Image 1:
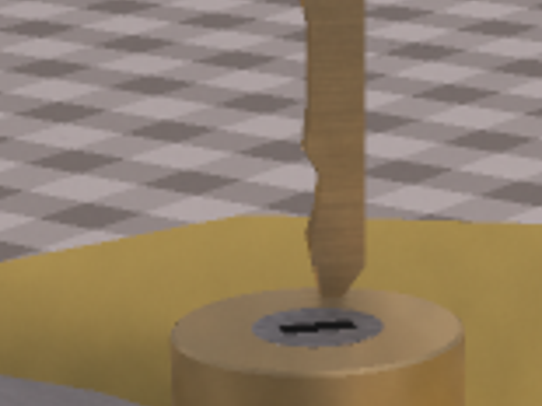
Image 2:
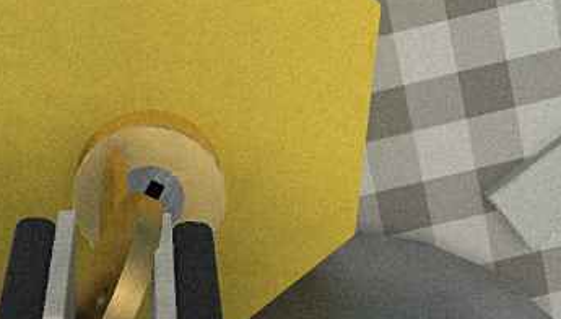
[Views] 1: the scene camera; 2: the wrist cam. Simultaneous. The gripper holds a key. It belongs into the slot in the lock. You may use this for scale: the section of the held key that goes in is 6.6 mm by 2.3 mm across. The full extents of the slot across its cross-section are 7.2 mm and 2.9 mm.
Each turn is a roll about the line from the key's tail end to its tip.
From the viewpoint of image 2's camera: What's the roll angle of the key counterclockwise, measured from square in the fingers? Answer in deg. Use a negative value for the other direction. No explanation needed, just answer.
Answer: -24

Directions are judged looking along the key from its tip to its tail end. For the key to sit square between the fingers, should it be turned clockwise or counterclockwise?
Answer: clockwise
